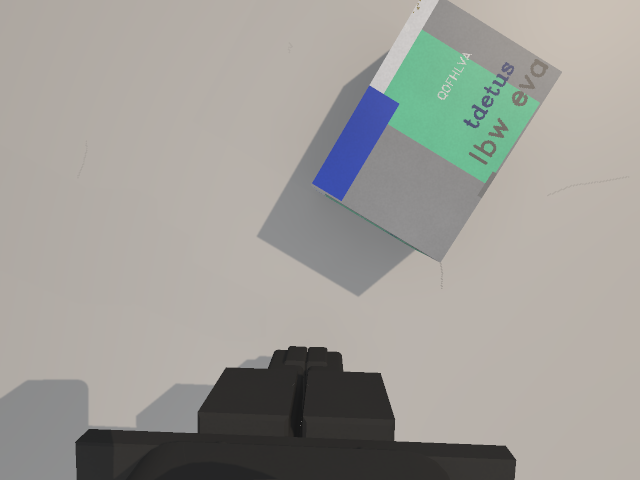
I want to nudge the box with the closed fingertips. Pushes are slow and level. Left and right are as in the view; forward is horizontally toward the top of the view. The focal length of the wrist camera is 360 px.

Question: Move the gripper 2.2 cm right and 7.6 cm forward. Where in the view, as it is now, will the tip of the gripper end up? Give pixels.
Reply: (363, 185)

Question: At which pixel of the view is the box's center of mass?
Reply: (420, 139)

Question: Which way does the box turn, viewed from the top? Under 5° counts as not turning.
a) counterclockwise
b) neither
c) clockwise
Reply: c
